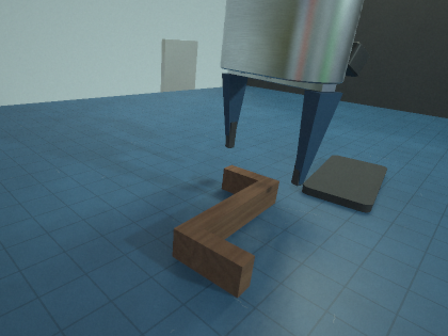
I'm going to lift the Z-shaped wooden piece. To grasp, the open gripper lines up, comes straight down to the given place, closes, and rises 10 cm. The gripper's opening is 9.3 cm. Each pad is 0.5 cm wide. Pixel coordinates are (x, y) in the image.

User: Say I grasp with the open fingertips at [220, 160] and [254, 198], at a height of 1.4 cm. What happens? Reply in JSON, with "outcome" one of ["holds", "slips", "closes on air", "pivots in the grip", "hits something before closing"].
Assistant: {"outcome": "hits something before closing"}
